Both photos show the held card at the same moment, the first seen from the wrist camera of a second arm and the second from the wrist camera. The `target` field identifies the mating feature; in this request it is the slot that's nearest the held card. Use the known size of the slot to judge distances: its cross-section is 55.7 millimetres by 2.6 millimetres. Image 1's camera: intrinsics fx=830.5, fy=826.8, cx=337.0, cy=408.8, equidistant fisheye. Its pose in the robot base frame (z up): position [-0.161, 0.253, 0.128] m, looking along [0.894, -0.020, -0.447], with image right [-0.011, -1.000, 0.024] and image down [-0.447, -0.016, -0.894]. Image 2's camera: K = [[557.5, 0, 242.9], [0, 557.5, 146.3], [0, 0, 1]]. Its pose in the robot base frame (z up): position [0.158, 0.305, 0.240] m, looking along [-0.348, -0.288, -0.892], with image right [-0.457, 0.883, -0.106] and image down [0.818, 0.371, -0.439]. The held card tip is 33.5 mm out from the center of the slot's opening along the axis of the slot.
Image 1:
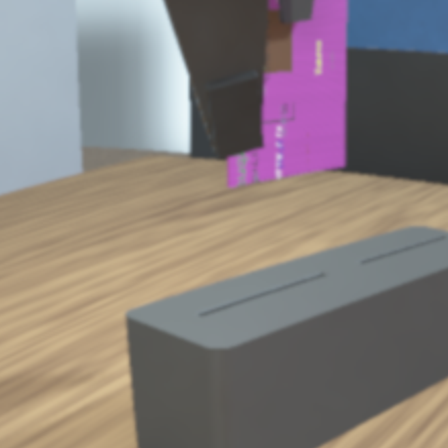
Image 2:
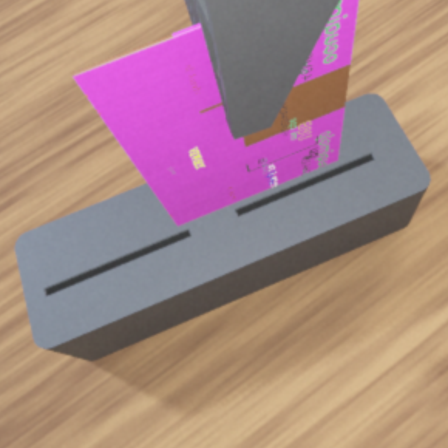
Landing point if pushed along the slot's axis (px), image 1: (289, 273)
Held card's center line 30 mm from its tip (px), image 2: (249, 151)
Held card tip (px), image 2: (258, 192)
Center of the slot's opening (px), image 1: (266, 292)
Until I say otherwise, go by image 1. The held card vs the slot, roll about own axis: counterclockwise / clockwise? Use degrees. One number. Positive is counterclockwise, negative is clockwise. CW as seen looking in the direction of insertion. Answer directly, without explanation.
-0.1
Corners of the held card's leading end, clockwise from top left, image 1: (230, 187), (339, 166), (341, 167), (232, 187)
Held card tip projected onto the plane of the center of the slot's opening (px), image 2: (265, 225)
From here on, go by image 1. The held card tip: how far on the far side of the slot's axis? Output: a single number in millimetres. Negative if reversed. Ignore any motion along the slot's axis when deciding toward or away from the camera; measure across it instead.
20.5
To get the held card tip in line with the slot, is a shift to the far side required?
No
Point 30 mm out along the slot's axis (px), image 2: (305, 149)
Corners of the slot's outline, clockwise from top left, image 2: (235, 209), (371, 153), (374, 159), (238, 215)
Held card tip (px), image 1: (289, 176)
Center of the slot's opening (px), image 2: (305, 184)
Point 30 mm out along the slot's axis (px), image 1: (265, 199)
